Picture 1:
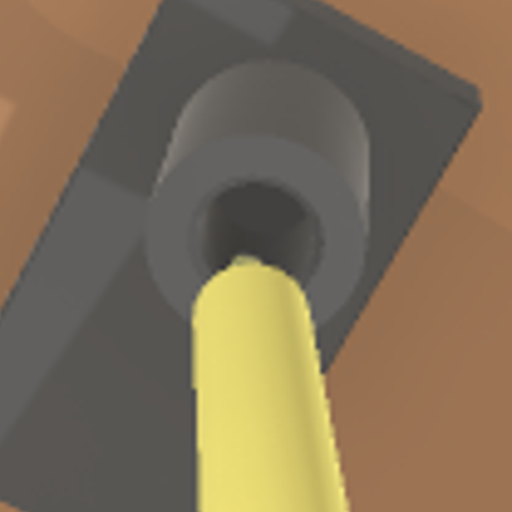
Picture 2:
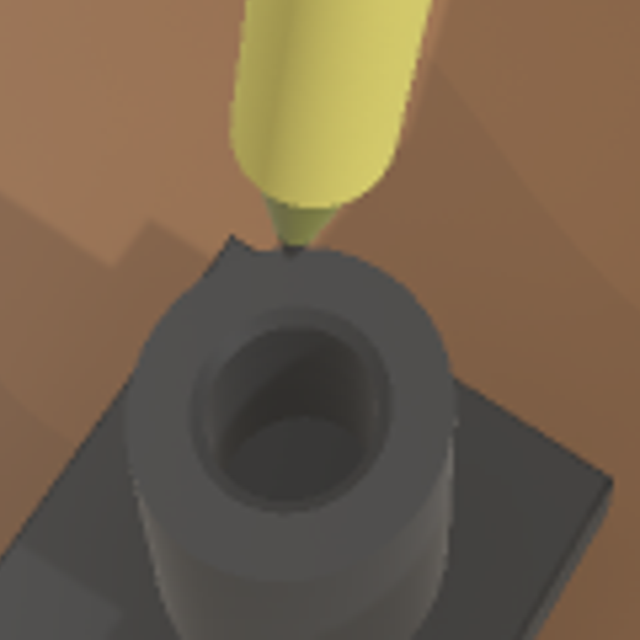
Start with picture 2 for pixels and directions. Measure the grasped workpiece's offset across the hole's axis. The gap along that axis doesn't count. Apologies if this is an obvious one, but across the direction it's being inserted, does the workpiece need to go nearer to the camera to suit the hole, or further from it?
nearer
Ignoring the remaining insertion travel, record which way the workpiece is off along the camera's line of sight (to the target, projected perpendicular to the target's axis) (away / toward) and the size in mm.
Away, 5 mm
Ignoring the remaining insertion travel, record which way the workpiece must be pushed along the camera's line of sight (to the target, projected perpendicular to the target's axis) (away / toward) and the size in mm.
Toward, 5 mm
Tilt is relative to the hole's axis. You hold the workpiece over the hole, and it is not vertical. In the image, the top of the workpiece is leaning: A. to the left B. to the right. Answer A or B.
B
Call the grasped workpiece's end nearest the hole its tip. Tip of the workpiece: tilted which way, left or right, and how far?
6° to the left
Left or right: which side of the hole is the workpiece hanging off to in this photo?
right
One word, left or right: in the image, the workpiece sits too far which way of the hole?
right
